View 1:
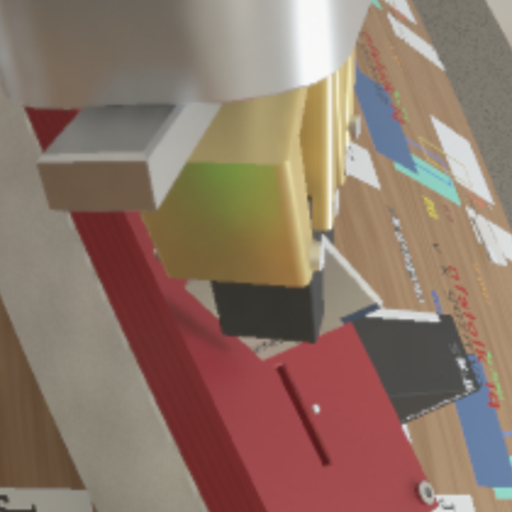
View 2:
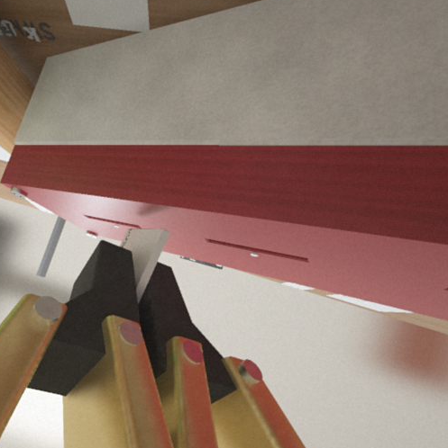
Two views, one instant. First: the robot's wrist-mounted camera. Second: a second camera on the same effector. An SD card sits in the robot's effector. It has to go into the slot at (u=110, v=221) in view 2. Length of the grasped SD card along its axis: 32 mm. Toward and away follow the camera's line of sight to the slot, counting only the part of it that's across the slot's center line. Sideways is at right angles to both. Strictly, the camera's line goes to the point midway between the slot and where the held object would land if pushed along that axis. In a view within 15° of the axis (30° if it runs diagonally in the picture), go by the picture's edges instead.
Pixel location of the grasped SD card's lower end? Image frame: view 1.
(225, 321)
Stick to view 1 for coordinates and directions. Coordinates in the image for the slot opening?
(303, 414)
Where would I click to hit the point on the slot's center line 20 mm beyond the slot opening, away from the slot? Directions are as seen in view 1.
(370, 380)
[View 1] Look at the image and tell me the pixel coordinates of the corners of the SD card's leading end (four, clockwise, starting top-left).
(187, 280), (264, 353), (262, 360), (183, 287)
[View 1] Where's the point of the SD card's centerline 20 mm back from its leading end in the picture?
(296, 285)
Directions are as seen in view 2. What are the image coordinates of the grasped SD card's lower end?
(146, 229)
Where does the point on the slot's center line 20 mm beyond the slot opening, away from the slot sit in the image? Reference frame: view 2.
(92, 271)
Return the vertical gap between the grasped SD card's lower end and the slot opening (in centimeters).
0.45
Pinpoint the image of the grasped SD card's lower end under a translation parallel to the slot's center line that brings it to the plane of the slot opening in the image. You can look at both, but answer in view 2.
(151, 214)
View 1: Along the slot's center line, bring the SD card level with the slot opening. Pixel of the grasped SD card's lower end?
(212, 330)
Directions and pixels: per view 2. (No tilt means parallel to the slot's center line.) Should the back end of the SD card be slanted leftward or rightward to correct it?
It should be slanted rightward.
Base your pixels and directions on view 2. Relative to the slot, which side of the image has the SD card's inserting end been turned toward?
Right
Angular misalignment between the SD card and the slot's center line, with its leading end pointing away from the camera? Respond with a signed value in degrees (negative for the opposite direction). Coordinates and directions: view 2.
-3
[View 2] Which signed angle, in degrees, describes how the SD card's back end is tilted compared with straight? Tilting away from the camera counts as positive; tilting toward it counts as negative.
+3°
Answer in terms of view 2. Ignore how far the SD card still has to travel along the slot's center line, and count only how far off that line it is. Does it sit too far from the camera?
No.
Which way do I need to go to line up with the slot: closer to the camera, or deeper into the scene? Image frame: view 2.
Deeper into the scene.
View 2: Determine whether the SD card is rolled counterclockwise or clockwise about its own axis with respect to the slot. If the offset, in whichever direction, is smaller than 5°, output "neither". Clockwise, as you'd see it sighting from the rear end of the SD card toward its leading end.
counterclockwise
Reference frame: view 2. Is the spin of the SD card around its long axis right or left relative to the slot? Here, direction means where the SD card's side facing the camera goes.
left
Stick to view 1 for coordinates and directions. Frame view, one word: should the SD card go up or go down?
down
